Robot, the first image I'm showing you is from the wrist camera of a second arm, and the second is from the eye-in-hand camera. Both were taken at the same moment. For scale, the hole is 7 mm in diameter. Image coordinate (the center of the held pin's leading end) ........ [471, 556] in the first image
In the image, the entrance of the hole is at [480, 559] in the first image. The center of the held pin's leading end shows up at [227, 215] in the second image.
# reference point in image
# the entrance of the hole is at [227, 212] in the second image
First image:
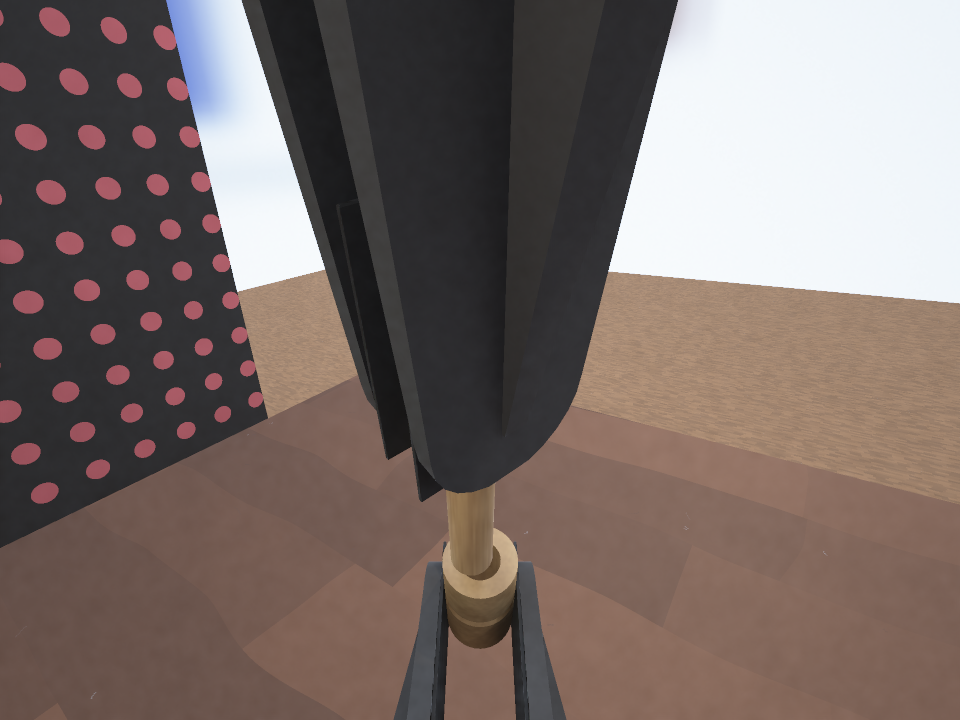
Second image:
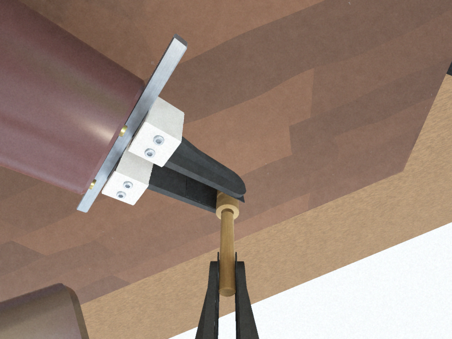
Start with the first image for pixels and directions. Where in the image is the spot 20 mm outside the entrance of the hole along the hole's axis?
[480, 492]
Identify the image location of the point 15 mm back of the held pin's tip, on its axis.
[470, 505]
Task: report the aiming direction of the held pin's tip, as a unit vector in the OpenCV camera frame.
[0.00, 0.75, 0.66]
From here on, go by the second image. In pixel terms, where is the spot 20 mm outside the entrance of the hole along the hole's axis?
[227, 242]
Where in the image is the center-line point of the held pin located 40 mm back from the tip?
[227, 289]
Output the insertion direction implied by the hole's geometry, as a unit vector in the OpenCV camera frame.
[0.01, -0.57, 0.82]
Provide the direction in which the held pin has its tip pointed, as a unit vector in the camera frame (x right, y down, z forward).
[0.01, -0.57, 0.82]
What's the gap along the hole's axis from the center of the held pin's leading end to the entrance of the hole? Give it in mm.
4 mm
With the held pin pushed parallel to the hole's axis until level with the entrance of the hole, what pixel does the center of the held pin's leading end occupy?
[227, 210]
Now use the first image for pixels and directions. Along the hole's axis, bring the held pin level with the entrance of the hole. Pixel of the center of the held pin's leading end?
[471, 567]
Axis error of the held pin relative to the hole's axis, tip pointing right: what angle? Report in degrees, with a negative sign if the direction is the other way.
0
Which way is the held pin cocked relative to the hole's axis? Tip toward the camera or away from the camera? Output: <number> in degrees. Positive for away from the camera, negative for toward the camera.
0
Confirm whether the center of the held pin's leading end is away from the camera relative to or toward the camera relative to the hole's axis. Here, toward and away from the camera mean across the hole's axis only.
toward
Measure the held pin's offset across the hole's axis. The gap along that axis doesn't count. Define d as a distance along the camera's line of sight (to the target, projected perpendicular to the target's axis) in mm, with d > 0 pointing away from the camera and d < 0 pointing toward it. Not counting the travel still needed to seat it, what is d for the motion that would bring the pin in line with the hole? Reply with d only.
1
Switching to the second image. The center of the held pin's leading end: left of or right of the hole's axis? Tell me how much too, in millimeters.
0 mm
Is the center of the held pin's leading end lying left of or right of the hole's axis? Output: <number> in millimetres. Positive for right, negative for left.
0
